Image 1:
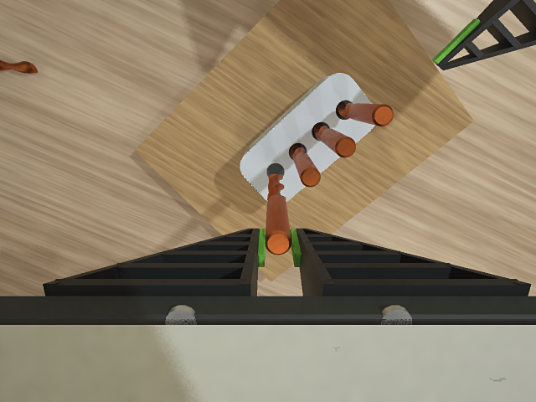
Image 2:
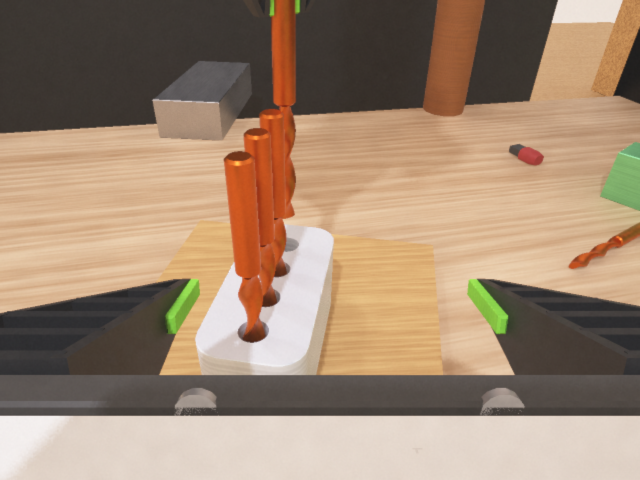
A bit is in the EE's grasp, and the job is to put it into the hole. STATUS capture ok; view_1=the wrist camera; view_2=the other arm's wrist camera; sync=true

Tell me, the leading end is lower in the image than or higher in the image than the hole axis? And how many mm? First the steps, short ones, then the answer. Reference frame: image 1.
Leading end at (275, 177), hole at (275, 171)
Gap along the axis ≈ 15.2 mm
Pushed straight in, it lands at (275, 171)
Its miss has a component of 0.4 px toward the top of the picture
Scale that way ≈ 1.58 px/mm
Offset = 0.4 / 1.58 = 0.3 mm
Answer: higher, 0.3 mm
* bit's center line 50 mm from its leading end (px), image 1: (276, 204)
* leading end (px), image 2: (286, 216)
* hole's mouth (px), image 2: (286, 244)
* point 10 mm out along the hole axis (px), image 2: (286, 226)
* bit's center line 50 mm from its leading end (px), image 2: (284, 101)
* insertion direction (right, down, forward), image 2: [-0.02, 0.82, 0.57]
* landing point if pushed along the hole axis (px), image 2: (287, 244)
